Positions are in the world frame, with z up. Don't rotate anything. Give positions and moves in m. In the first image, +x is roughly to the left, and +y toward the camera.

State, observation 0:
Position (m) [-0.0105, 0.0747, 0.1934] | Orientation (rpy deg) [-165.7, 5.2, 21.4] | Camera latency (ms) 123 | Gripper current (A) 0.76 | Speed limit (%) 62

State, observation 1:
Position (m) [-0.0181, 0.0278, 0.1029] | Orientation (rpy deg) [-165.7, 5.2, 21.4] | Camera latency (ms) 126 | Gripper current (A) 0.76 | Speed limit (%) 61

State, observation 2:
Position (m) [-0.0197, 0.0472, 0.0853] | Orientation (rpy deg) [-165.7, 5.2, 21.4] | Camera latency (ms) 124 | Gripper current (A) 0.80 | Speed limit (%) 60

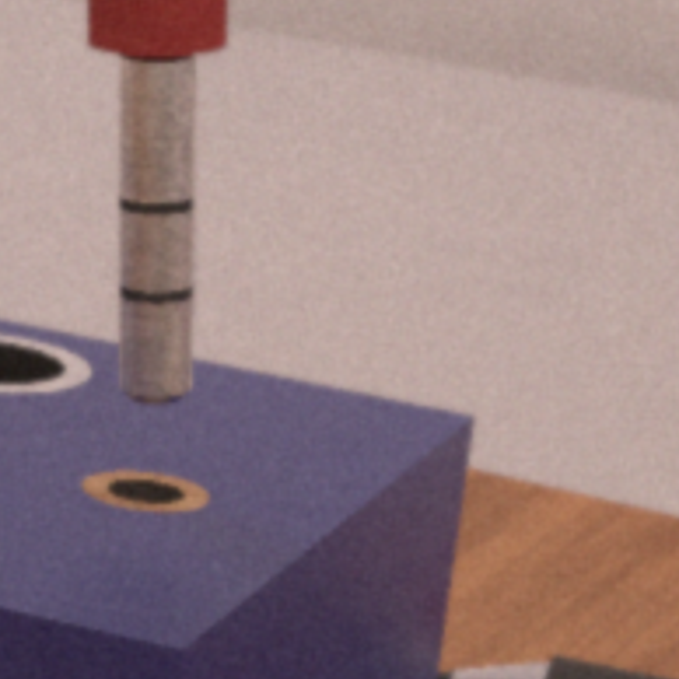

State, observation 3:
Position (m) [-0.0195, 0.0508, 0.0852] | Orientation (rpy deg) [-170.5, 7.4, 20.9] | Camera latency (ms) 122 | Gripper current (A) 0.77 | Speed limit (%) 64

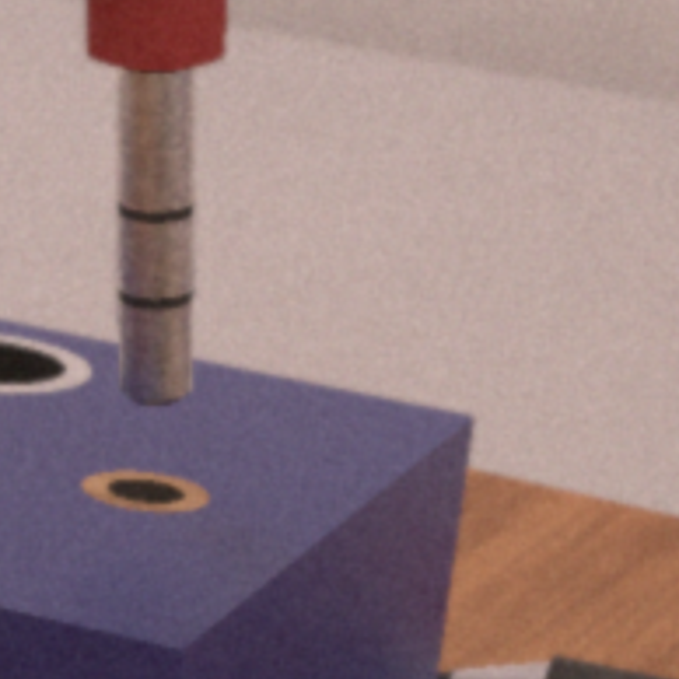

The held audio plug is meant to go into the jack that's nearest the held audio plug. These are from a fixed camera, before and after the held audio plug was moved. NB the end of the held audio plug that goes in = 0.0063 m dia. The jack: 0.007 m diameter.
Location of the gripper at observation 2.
[-0.0197, 0.0472, 0.0853]

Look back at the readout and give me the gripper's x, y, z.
[-0.0195, 0.0508, 0.0852]

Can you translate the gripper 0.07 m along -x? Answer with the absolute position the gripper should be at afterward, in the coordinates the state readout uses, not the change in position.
[-0.0895, 0.0508, 0.0852]
